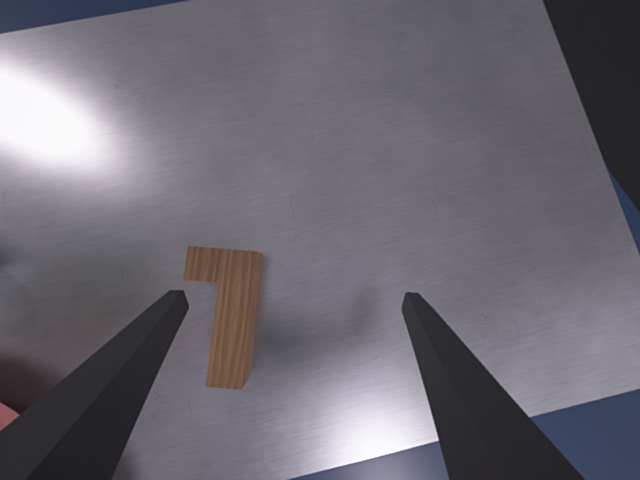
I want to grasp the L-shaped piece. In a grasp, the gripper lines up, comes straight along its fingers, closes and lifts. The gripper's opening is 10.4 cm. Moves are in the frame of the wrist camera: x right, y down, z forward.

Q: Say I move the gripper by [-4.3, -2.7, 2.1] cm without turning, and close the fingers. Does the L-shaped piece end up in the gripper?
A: No.

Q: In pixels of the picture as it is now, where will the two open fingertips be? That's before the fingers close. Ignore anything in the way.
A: [128, 241] and [315, 244]
